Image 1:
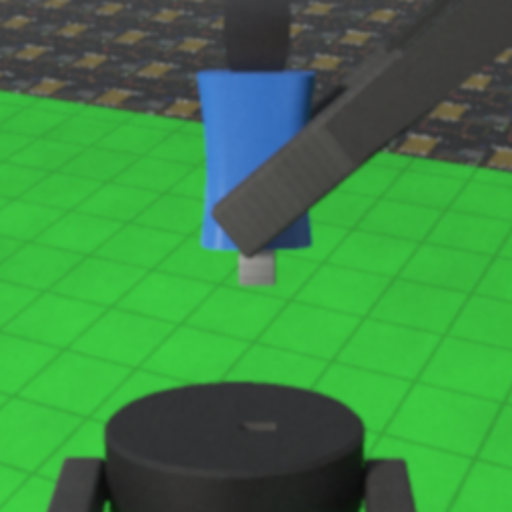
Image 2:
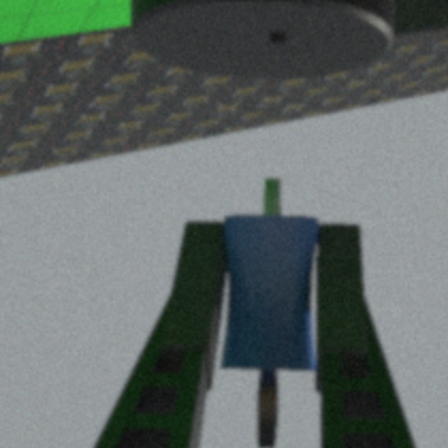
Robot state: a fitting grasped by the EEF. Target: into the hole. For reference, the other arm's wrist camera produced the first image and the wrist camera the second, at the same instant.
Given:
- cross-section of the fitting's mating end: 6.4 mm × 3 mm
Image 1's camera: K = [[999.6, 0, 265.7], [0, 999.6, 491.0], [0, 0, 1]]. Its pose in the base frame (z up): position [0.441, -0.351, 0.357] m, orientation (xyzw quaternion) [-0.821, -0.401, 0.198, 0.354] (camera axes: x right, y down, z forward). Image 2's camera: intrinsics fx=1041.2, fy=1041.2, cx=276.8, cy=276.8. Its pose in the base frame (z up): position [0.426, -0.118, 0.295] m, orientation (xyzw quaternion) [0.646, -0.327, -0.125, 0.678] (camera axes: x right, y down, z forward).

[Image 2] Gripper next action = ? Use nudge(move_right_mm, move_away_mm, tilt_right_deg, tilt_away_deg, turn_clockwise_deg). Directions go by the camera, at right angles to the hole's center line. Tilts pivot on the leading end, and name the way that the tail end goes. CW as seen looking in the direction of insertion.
nudge(0.0, 0.0, 0, 0, 0)
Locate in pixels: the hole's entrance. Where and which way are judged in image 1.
(257, 426)
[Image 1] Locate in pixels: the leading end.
(257, 283)
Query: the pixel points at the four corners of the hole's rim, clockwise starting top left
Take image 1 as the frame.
(238, 422), (276, 422), (276, 429), (238, 429)
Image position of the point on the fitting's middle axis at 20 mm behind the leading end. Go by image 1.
(257, 159)
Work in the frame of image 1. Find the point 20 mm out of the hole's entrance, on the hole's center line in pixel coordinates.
(257, 317)
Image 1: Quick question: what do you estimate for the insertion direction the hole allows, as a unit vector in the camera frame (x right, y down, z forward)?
[0.00, 0.91, 0.42]
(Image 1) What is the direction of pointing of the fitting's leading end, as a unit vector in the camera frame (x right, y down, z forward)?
[0.00, 0.91, 0.42]
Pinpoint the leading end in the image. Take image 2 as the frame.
(273, 181)
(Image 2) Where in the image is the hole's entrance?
(276, 37)
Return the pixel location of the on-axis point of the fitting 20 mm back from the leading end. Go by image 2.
(270, 295)
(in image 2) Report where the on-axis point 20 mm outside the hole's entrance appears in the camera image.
(274, 148)
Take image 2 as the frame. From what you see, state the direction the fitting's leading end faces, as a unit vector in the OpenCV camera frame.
[0.02, -1.00, 0.09]
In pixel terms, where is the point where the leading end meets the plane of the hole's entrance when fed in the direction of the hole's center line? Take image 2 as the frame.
(276, 37)
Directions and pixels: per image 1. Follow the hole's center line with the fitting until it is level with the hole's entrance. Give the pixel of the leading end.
(257, 426)
